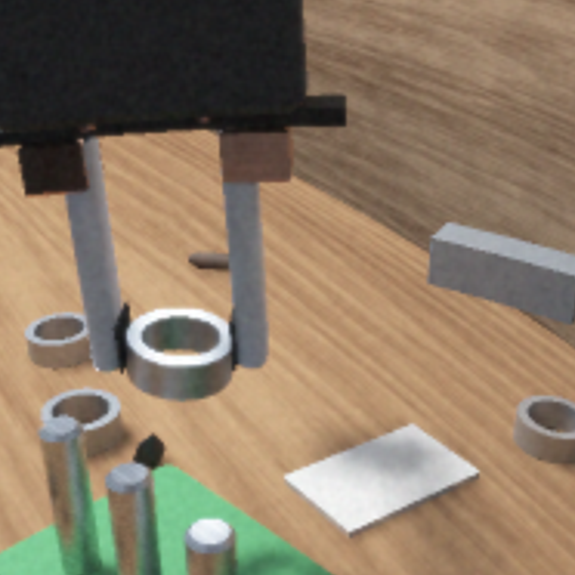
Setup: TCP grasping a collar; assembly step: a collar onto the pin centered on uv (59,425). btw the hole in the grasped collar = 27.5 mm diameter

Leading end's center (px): (179, 371)
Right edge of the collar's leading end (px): (232, 369)
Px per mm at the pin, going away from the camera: 1.6
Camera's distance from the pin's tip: 33.9 cm
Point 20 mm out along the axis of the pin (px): (52, 376)
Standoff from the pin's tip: 10.8 mm
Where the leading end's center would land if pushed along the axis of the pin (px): (181, 397)
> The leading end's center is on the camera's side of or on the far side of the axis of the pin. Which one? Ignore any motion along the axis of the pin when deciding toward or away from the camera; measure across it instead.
Far side
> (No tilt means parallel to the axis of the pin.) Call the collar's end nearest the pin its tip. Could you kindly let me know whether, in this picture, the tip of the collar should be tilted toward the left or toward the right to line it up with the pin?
The tip should be tilted toward the right.
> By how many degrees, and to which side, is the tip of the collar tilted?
4° to the left
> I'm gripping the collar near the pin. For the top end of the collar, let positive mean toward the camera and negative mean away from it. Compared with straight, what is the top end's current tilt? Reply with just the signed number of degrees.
4
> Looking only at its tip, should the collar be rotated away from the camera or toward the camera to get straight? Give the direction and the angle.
Toward the camera, 4°
